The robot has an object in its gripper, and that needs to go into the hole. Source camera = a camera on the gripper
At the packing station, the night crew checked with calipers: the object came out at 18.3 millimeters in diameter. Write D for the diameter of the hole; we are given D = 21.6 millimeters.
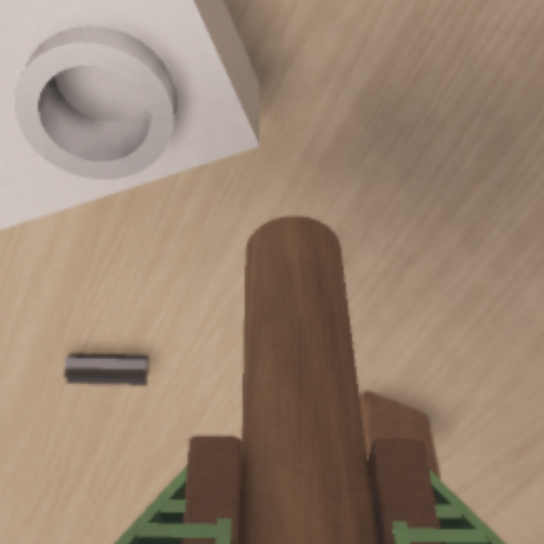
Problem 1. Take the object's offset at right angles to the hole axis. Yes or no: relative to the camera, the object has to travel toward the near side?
Yes
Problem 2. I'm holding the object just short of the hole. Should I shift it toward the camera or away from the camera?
I should shift it toward the camera.
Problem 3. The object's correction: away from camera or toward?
Toward the camera.
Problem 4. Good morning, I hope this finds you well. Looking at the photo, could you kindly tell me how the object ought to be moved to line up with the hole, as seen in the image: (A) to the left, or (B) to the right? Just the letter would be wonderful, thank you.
A
